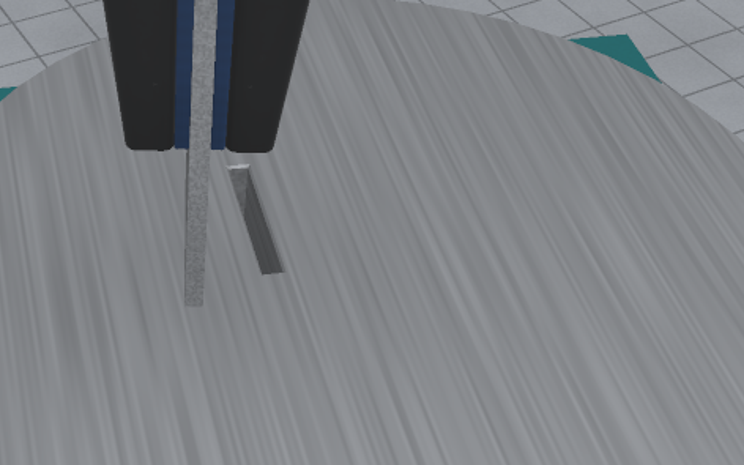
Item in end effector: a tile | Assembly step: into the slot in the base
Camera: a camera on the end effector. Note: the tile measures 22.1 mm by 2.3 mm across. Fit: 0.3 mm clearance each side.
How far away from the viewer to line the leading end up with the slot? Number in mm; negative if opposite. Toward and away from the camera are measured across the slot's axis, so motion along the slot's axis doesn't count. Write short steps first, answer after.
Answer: Leading end at [193, 247], slot at [254, 217]
Gap along the axis ≈ 6.8 mm
Pushed straight in, it lands at [192, 286]
Its miss has a component of 73.2 px toward the viewer
Scale that way ≈ 4.92 px/mm
Offset = 73.2 / 4.92 = 14.9 mm
Final answer: 14.9
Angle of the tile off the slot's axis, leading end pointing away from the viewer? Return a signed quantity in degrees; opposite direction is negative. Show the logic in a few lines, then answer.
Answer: If it were straight, the tile would be seen about 49° from end-on
It's seen about 49° from end-on
Its tail end leans 49 - 49 = 0°
Final answer: 0
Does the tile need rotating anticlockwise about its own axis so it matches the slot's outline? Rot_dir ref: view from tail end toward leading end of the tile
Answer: yes
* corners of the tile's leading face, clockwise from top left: [185, 192], [202, 192], [202, 308], [184, 307]
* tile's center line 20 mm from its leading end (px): [198, 115]
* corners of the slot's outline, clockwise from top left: [228, 167], [247, 165], [283, 270], [262, 273]
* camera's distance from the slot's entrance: 18.0 cm
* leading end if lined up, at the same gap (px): [258, 177]
